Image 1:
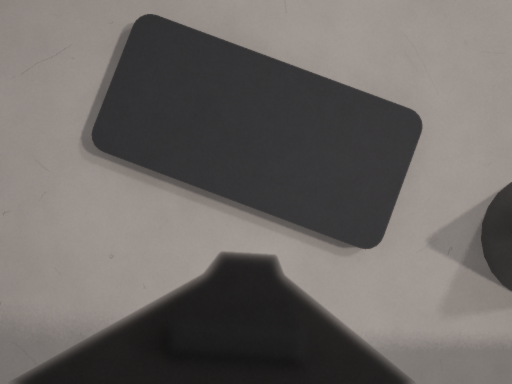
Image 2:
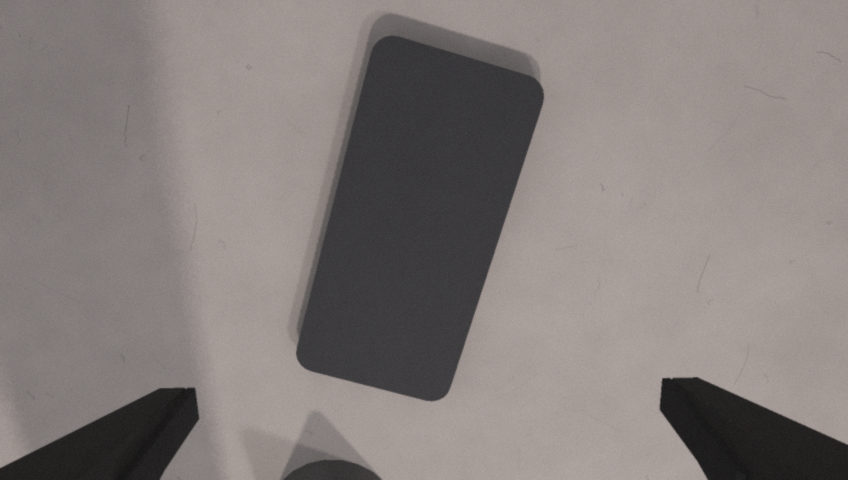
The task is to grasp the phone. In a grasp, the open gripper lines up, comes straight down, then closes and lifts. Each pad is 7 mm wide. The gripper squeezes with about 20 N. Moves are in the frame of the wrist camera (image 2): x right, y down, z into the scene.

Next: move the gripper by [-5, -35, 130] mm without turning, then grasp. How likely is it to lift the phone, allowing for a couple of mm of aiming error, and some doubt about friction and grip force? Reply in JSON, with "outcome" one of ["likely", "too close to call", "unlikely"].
{"outcome": "too close to call"}
